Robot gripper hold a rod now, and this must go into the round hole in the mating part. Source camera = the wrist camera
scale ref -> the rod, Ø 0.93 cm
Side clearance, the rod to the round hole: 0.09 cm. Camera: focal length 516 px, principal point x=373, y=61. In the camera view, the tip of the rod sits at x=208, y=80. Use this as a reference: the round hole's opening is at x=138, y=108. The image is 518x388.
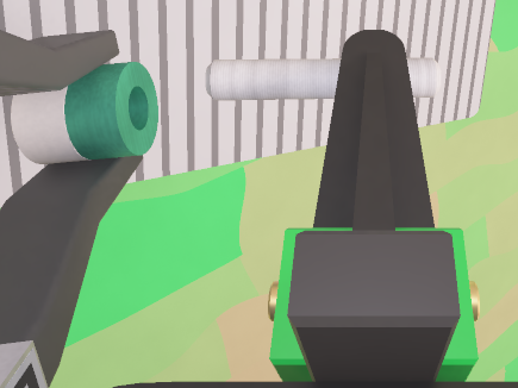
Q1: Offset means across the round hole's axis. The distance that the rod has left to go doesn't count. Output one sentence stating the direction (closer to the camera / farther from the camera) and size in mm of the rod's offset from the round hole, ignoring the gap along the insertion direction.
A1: The rod is 12.1 mm closer to the camera.
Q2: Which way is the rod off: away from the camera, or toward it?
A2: toward
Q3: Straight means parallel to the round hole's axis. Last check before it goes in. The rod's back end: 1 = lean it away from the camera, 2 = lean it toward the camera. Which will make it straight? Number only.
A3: 2
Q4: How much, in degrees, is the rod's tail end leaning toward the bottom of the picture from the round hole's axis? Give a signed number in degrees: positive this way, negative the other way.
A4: 5
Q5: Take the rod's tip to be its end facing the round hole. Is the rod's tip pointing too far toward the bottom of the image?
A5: No
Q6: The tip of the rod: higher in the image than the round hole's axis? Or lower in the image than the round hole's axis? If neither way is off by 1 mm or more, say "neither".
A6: Higher
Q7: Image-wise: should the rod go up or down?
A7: Down
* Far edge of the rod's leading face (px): x=211, y=80
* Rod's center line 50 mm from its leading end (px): x=426, y=77
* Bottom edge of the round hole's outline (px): x=140, y=130
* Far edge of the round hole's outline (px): x=148, y=106
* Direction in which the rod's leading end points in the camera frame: [-1.00, 0.01, -0.08]
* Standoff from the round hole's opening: 21.7 mm
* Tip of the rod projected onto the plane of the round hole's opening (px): x=113, y=88
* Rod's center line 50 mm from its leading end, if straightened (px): x=427, y=60
